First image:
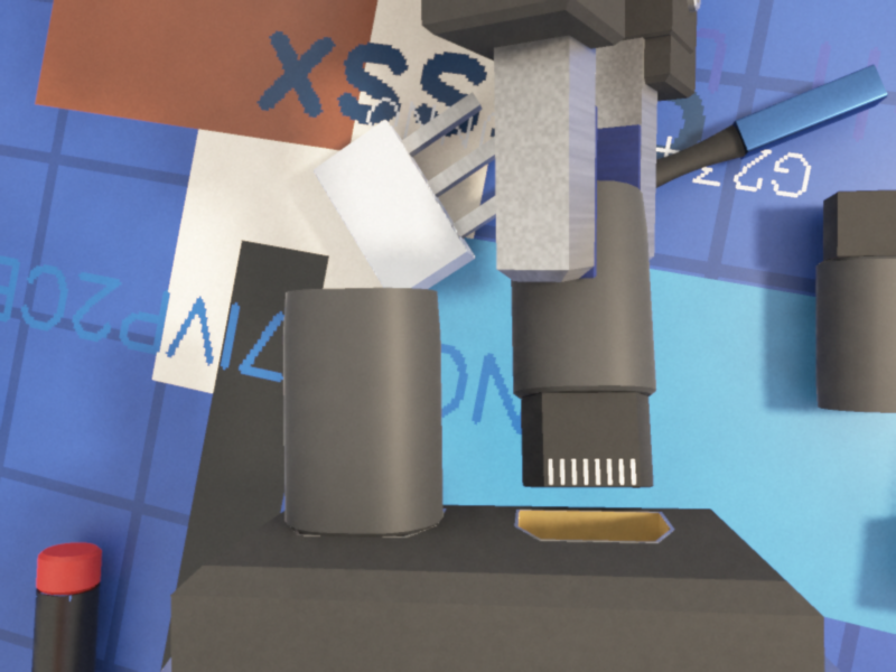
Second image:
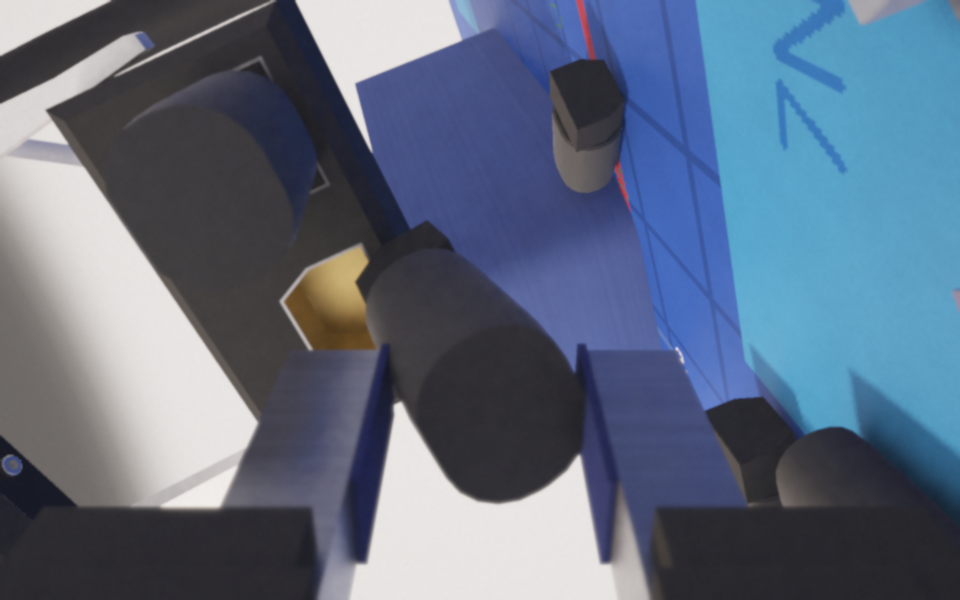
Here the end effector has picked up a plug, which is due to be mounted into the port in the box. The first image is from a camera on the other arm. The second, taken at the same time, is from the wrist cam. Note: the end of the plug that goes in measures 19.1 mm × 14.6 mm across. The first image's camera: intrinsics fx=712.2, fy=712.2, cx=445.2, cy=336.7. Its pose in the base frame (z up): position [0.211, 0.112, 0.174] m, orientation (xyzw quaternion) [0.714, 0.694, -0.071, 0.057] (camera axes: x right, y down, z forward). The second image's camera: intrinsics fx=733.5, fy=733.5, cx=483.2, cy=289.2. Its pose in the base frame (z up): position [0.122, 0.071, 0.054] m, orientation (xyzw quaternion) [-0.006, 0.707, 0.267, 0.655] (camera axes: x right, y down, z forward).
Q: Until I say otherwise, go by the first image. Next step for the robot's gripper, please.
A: Swing the plug's rear end 10 degrees to the near side, pivoting on its leading end. Roll it 2 degrees clockwise, as seen from its rear end. Shift the plug 0.7 mm right and 12.2 mm to the near side. Then push it straight in.
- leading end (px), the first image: [587, 487]
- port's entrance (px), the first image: [592, 525]
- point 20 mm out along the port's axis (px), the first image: [590, 374]
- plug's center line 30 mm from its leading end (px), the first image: [579, 293]
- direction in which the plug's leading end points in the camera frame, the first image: [0.00, 0.98, -0.19]
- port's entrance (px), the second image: [345, 316]
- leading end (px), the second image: [414, 292]
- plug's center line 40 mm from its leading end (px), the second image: [490, 397]
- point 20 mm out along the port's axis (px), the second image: [340, 375]
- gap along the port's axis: 2.6 mm
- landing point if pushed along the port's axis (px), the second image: [413, 286]
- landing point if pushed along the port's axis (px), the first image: [587, 504]
